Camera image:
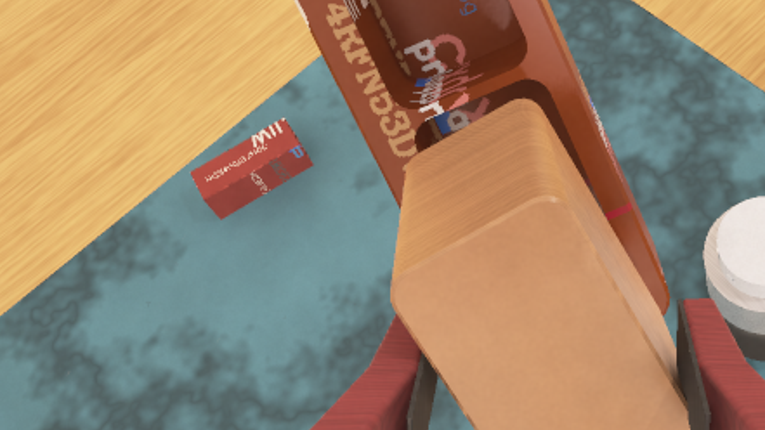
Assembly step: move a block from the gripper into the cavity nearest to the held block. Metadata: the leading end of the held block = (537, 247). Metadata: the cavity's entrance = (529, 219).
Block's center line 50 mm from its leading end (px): (563, 377)
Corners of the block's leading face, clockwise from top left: (401, 165), (529, 93), (665, 324), (545, 391)
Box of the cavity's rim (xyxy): [406, 71, 645, 357]
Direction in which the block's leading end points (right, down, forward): [-0.12, -0.25, 0.96]
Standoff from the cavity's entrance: 21.5 mm
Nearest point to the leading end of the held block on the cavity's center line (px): (531, 262)
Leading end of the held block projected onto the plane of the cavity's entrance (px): (535, 206)
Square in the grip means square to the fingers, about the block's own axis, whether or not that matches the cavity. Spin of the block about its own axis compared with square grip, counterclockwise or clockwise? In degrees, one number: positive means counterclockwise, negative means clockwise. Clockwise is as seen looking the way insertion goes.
29
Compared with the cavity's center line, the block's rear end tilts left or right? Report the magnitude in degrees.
Right, 3 deg
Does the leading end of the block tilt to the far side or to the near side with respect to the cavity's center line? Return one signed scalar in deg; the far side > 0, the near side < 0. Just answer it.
1
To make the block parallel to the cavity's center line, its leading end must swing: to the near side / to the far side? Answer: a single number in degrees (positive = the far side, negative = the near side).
-1
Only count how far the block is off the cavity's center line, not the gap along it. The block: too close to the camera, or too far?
Too close
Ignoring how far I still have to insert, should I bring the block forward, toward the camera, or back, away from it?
I should bring it back.
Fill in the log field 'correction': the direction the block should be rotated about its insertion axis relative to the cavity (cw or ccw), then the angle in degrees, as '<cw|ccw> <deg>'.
cw 6
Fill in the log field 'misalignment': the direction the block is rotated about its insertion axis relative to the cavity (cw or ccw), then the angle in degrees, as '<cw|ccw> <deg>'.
ccw 6
